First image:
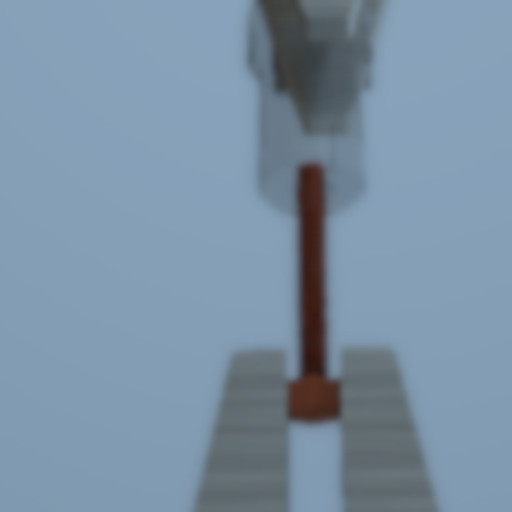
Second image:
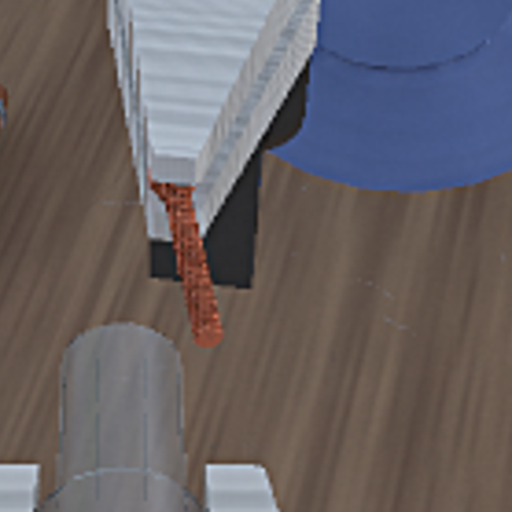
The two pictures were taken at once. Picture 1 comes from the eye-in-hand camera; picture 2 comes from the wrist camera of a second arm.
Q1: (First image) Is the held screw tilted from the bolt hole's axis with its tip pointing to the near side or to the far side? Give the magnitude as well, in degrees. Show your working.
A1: If it were straight, the held screw would be seen about 58° from end-on
It's seen about 65° from end-on
Its back end leans 65 - 58 = 7° to the far side, so its tip points to the near side
=> Near side, 7°
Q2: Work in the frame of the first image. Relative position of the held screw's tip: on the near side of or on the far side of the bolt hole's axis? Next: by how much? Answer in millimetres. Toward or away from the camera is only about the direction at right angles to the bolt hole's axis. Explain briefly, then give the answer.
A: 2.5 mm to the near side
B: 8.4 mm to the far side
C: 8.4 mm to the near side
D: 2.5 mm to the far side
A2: The first image: tip at x=310, y=167, bolt hole at x=311, y=191
The second image: tip at x=209, y=338, bolt hole at x=121, y=359
Let g be the gap along the axis, d the offset away from the first image's camera, and s the offset to the right in the first image
s ≈ -0.1 mm
In the first image it looks -2.2 mm out along the axis: 0.85 g + 0.52 d = -2.2
In the second image it looks 8.4 mm across the axis (right is positive): -1.0 d = 8.4
Solving: g = 2.6 mm, d = -8.4 mm
=> C
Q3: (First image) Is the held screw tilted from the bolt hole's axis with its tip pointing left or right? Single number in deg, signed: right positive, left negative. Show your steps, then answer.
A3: Tip at x=310, y=167
20 mm back along its center line: x=313, y=376
If it were straight, that would be at x=313, y=364
The difference has a component of 0.5 px left
At about 11.21 px/mm, that's 0.5 / 11.21 = 0.0 mm
Its back end leans asin(0.0 / 20) = 0° that way
=> 0
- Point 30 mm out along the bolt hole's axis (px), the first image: x=316, y=490
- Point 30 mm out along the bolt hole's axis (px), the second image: x=121, y=139
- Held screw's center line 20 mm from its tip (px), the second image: x=175, y=189
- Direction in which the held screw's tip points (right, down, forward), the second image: [0.13, 0.56, -0.82]
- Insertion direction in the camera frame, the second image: [0.00, 0.57, -0.82]
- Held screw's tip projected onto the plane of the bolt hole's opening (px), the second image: x=210, y=360
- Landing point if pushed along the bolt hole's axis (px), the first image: x=310, y=145
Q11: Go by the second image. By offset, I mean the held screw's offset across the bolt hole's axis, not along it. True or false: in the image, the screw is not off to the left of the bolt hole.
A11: True
